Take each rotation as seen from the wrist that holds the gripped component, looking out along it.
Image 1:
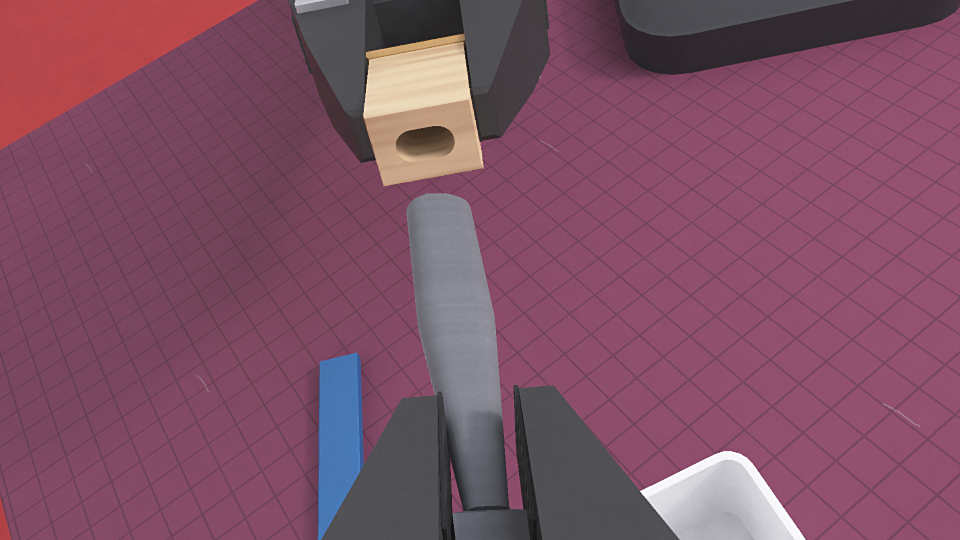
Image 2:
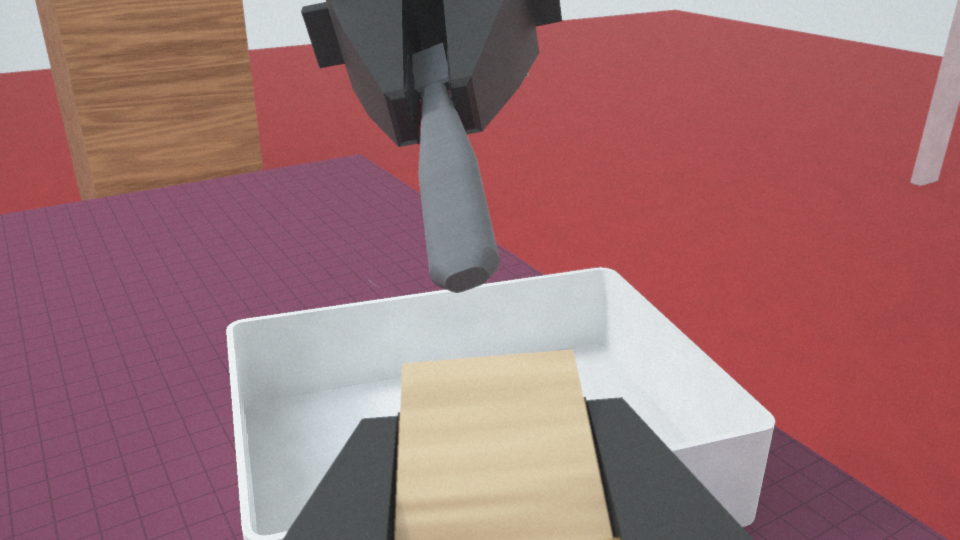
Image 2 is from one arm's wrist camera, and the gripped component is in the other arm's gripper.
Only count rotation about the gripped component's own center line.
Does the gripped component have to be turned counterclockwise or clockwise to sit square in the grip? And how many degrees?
counterclockwise, 9 degrees
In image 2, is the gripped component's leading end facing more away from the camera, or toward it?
toward
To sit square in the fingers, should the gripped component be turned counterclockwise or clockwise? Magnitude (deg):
counterclockwise, 9 degrees
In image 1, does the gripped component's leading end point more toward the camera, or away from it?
away
